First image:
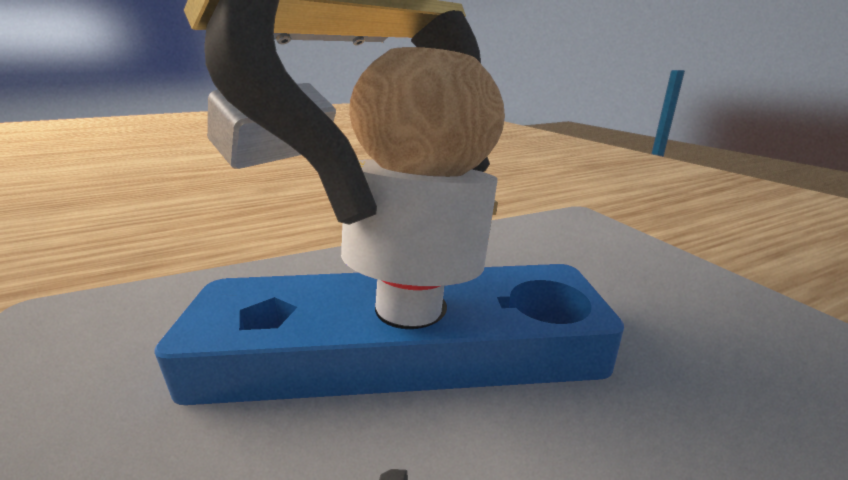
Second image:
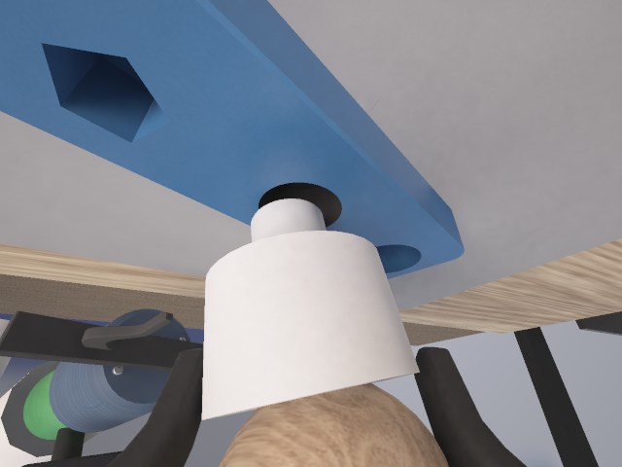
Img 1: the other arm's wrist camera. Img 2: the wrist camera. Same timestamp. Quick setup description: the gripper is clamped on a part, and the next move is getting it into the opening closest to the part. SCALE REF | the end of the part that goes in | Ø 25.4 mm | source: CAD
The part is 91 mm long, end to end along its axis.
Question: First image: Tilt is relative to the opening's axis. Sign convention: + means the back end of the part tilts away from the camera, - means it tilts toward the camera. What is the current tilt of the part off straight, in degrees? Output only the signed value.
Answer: +8
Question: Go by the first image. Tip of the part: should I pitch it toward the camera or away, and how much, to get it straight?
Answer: Away, 8°
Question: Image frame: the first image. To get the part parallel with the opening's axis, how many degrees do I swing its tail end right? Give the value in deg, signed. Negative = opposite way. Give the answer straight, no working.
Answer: -7
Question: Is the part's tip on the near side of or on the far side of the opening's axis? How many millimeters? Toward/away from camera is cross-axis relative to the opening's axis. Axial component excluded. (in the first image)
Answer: near side, 5.5 mm
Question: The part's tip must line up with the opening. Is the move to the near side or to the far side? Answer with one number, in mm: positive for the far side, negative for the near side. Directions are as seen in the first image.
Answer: +5.5
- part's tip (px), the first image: (408, 310)
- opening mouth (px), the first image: (411, 306)
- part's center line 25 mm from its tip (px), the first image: (414, 249)
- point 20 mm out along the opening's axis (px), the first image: (409, 263)
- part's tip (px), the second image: (287, 220)
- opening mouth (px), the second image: (300, 210)
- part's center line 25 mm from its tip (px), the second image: (297, 286)
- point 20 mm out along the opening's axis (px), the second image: (299, 262)
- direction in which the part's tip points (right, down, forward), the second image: [-0.19, -0.84, 0.51]
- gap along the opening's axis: 2.3 mm
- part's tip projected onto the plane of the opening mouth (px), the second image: (287, 215)
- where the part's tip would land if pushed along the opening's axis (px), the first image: (408, 315)
